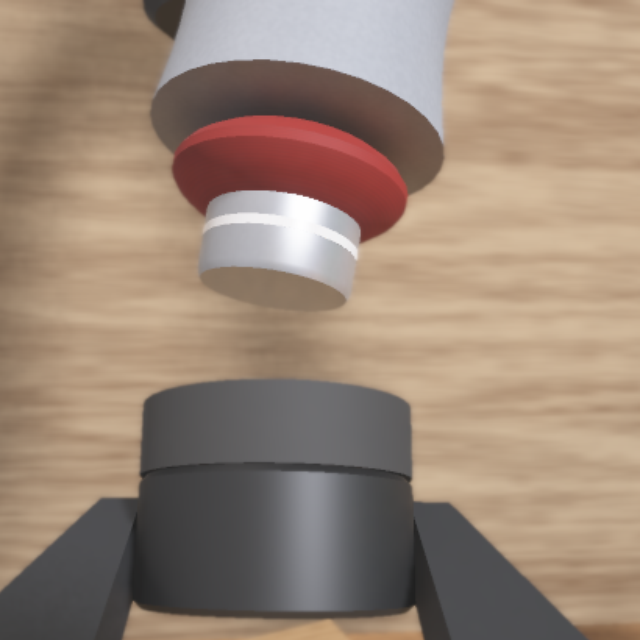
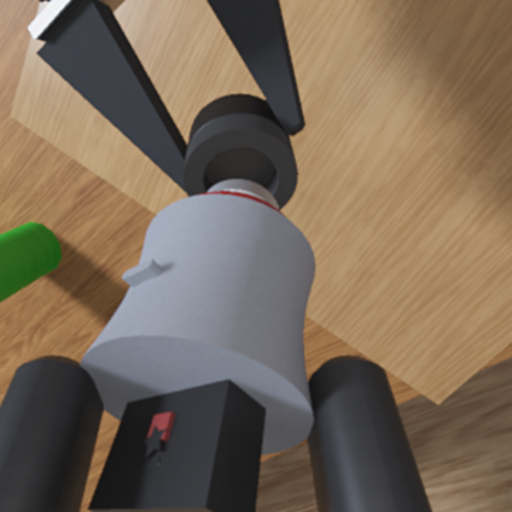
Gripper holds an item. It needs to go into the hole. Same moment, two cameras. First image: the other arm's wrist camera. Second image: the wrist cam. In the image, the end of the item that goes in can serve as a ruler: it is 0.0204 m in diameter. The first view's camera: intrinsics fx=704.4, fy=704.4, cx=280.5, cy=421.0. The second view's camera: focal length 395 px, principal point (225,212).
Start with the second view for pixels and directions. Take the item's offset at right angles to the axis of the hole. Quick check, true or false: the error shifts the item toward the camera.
True

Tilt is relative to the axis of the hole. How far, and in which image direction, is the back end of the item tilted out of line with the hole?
10.5° to the left

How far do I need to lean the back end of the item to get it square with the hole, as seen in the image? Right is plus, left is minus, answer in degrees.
10.5°

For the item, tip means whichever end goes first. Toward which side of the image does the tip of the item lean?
Right
